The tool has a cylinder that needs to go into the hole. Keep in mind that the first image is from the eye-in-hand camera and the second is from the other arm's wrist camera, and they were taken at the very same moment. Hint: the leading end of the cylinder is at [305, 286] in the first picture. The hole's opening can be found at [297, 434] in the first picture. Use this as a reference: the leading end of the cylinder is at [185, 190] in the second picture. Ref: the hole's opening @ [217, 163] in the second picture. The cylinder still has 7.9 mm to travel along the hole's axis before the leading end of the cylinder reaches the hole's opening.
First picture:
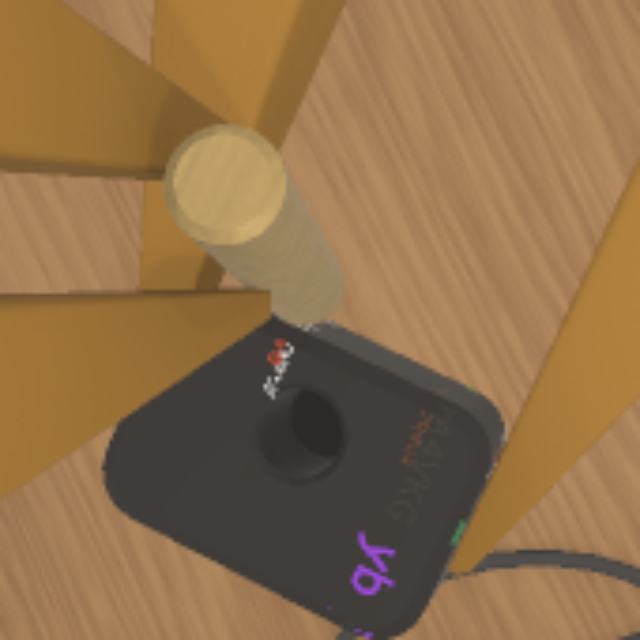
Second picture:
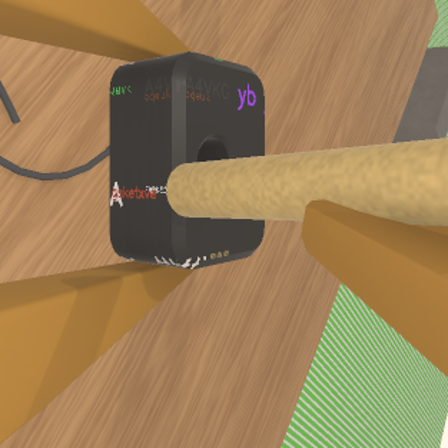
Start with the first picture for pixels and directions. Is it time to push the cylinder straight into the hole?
No. Swing the cylinder's back end 7° to the left and 9° toward the bottom of the picture, pivoting on its tip. Shift the cylinder 3 mm to the left and 19 mm toward the bottom of the picture. Then push it straight in.
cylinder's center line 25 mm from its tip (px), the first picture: [278, 253]
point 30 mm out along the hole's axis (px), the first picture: [230, 468]
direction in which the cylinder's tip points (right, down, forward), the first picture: [0.06, 0.13, 0.99]
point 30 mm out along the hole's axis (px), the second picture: [338, 161]
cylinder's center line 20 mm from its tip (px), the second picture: [259, 187]
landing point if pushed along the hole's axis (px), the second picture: [156, 189]
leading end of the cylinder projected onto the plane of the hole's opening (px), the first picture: [319, 285]
